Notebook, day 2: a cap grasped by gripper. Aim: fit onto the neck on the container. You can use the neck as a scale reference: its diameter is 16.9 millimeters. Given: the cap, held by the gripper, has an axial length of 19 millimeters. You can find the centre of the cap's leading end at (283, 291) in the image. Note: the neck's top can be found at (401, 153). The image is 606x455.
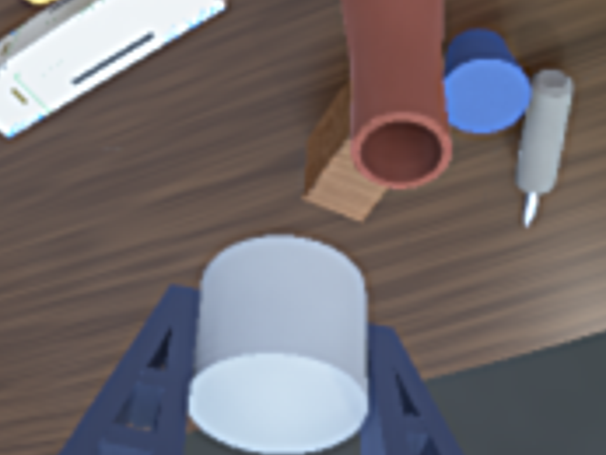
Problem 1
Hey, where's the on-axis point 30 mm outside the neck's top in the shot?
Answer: (407, 290)

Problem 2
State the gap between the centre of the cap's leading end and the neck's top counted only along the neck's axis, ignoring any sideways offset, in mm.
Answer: 34.9

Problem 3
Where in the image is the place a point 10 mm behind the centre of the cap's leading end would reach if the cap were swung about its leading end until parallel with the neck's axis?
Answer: (278, 350)

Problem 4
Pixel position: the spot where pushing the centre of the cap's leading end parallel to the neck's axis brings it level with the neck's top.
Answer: (296, 127)

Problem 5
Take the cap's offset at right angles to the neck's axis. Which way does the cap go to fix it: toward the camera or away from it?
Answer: Away from the camera, 5.2 mm.

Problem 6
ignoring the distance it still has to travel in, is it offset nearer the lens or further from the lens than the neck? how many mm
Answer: nearer the lens, 5.2 mm

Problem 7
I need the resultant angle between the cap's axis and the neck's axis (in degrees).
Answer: 1
